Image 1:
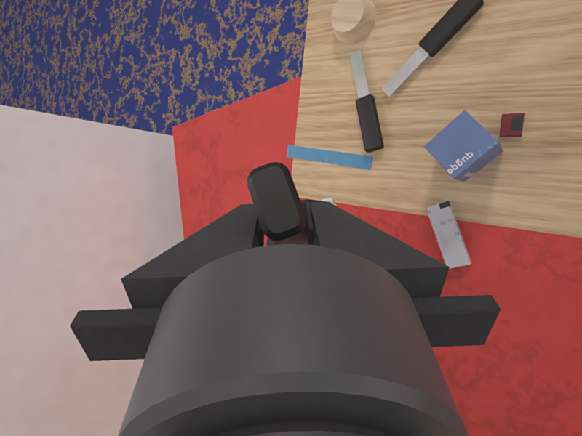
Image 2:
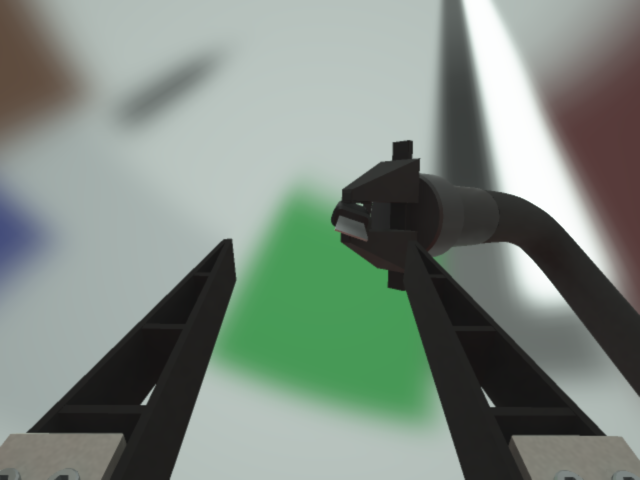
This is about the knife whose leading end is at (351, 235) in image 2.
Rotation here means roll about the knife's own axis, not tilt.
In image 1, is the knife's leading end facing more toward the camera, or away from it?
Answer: Away
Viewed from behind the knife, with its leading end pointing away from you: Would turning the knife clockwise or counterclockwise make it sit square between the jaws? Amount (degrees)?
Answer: Clockwise, 17°
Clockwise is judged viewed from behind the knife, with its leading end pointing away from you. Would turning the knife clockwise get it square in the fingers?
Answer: Yes
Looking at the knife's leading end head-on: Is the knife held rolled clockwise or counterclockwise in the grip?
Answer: Clockwise
